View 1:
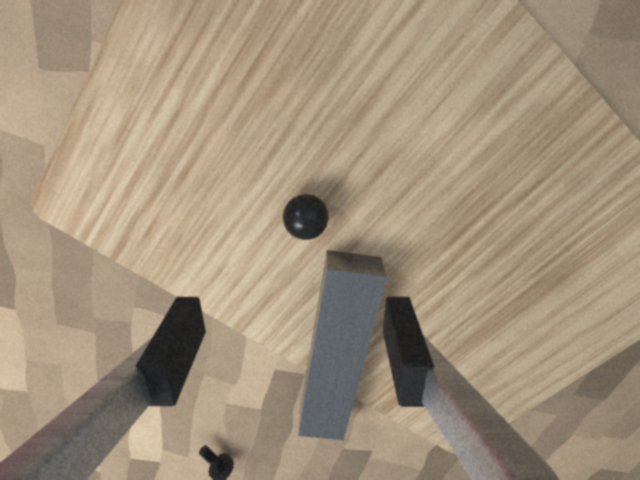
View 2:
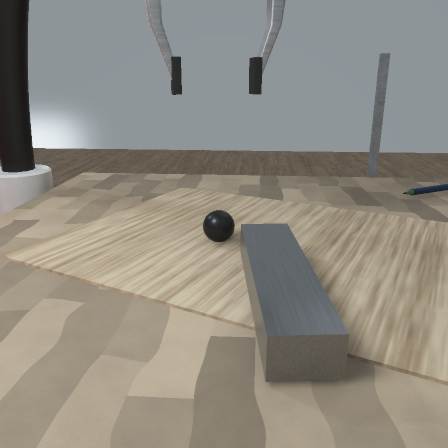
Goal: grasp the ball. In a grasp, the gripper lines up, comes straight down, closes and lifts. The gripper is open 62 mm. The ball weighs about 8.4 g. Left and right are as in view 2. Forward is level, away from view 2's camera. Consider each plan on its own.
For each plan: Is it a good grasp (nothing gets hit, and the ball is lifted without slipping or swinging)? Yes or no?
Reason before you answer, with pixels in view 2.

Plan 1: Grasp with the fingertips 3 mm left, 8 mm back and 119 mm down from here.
Open fingertips: (181, 226) and (245, 222)
Their height above the table: 14 mm
Way in: clear.
The fingers overlap it by 16 mm from their tips.
Width at the pads: 30 mm
Once gripped, the pads press on it head-on.
Weight: about 8.4 g
Center of mass: (218, 226), 7 mm horizontally from the middle of where it's gripped
The pads can hold that.
Answer: Yes

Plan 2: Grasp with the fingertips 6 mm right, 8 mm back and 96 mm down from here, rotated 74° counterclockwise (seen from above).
Open fingertips: (219, 211) and (226, 193)
Their height above the table: 37 mm
Way in: clear.
Between the pads: nothing. They close 7 mm short of it.
Answer: No

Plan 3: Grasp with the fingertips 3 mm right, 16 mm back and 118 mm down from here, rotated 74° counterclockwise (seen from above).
Open fingertips: (215, 238) and (222, 216)
Their height above the table: 14 mm
Way in: clear.
The fingers overlap it by 15 mm from their tips.
Width at the pads: 29 mm
Once gripped, the pads press on it head-on.
Weight: about 8.4 g
Center of mass: (218, 226), 1 mm horizontally from the middle of where it's gripped
The pads can hold that.
Answer: Yes
